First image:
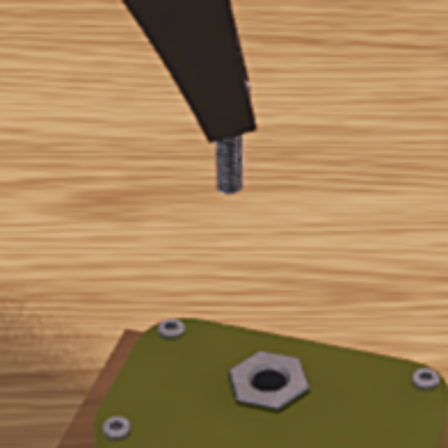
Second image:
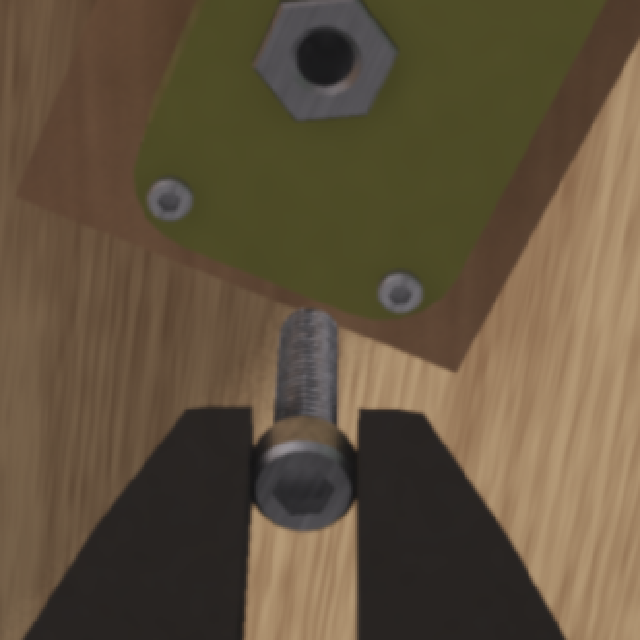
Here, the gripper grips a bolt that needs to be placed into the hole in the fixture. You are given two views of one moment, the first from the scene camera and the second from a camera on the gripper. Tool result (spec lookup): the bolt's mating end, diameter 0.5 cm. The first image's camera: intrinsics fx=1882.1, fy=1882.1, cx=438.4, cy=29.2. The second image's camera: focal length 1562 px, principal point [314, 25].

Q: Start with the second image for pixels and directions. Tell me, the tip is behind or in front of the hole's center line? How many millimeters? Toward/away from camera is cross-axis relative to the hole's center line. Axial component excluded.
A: behind, 7.1 mm
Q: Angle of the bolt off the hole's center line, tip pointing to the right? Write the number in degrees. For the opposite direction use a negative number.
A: 0.0
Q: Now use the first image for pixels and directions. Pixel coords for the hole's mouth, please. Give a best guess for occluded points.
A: [268, 377]
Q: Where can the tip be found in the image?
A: [229, 187]
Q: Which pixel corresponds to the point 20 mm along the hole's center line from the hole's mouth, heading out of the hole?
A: [269, 295]
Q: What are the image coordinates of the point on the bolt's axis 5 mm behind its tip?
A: [229, 164]
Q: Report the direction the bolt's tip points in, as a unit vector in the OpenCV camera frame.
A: [-0.05, 0.85, 0.52]
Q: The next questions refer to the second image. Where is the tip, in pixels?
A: [309, 332]
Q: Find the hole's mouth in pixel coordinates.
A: [324, 61]
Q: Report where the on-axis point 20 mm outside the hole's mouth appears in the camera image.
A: [322, 135]
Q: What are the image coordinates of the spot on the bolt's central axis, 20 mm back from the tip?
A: [303, 477]
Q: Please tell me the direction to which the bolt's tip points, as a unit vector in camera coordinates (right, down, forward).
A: [0.02, -0.34, 0.94]
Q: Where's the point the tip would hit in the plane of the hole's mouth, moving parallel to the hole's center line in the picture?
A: [317, 121]
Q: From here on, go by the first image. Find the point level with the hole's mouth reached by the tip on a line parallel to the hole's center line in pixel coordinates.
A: [231, 378]
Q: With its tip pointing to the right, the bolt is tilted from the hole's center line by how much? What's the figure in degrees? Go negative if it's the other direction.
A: 0.0
